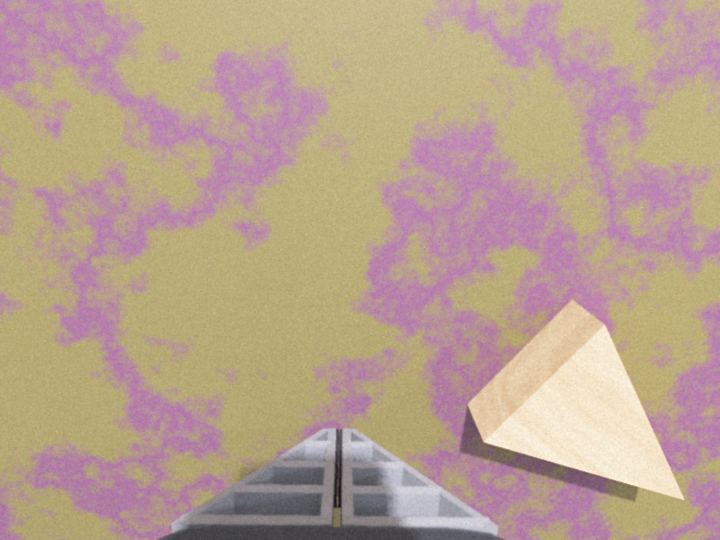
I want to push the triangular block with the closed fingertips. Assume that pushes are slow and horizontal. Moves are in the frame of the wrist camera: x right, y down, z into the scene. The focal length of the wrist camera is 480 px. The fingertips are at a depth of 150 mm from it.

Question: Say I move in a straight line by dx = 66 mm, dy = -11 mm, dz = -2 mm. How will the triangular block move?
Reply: It slides along with almost no turn.
